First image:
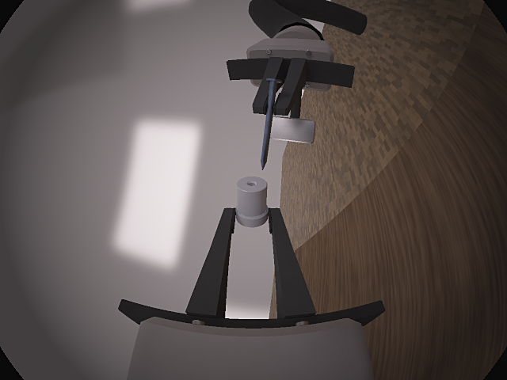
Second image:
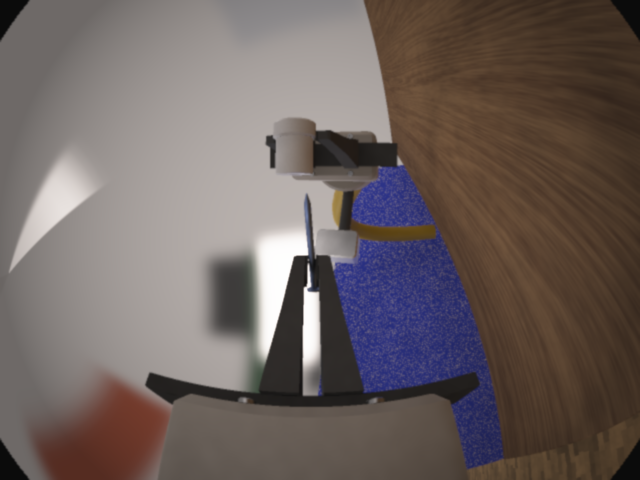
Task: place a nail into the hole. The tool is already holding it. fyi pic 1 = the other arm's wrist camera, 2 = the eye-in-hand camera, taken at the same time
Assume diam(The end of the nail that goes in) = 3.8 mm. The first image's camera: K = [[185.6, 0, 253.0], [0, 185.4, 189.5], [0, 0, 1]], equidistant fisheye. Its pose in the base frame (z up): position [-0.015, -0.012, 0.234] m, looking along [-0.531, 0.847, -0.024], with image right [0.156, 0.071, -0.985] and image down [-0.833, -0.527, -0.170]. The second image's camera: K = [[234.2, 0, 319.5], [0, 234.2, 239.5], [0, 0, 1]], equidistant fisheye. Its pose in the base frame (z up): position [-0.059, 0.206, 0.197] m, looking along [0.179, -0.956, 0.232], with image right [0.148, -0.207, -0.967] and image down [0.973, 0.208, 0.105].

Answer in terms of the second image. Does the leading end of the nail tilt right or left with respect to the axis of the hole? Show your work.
Leading end at [306, 192]
50 mm back along its center line: [314, 286]
If it were straight, that would be at [307, 283]
The difference has a component of 6.3 px right
At about 1.8 px/mm, that's 6.3 / 1.8 = 3.5 mm
Its back end leans asin(3.5 / 50) = 4° that way, so its leading end points left
So: left

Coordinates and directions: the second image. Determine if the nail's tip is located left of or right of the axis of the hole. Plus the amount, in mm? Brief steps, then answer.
Leading end at [306, 192], hole at [294, 174]
Gap along the axis ≈ 9.8 mm
Pushed straight in, it lands at [306, 174]
Its miss has a component of 12.3 px right
Scale that way ≈ 1.92 px/mm
Offset = 12.3 / 1.92 = 6.4 mm
So: right, 6.4 mm

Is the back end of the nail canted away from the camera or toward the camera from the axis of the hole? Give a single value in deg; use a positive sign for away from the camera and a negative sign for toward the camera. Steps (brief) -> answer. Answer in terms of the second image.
If it were straight, the nail would be seen about 91° from end-on
It's seen about 85° from end-on
Its back end leans 91 - 85 = 6° toward the camera, so its leading end points away from the camera
So: -6
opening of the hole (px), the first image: [251, 183]
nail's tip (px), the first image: [262, 170]
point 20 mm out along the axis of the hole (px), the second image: [294, 212]
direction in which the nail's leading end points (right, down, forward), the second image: [-0.07, -0.99, -0.11]
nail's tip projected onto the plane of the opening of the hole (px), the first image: [262, 184]
